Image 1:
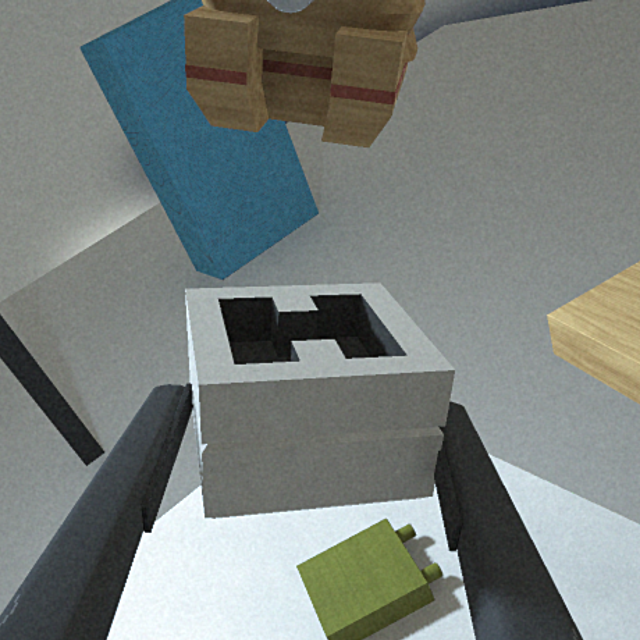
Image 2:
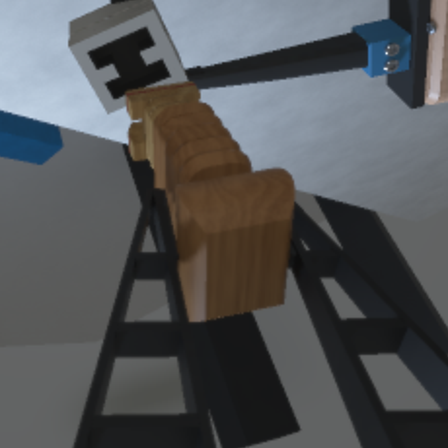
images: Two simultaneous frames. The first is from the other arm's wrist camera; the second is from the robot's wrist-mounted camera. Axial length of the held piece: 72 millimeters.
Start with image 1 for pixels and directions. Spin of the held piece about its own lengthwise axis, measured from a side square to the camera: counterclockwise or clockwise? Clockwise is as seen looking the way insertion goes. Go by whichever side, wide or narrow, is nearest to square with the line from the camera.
clockwise
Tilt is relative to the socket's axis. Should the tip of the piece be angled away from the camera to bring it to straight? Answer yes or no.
no
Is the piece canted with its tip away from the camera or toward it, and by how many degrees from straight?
Tip away from the camera, 9.1°
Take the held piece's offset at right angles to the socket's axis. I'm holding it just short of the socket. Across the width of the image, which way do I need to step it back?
To the right.
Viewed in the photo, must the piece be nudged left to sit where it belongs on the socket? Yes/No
No
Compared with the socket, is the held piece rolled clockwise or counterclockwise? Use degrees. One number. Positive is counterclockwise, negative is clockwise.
-22.0
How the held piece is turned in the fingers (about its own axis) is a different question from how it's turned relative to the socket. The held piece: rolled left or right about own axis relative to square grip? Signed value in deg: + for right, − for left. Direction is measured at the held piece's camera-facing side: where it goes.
4.5
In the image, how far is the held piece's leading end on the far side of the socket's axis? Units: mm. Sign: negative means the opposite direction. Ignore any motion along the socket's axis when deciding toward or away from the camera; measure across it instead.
-6.3
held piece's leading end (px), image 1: (304, 114)
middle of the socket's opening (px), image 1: (305, 324)
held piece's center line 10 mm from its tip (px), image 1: (310, 24)
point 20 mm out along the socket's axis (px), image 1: (311, 195)
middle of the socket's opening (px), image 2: (129, 64)
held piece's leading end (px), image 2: (156, 109)
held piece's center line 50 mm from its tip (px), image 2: (210, 206)
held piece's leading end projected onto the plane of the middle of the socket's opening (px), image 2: (145, 63)
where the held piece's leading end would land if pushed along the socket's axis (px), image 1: (296, 340)
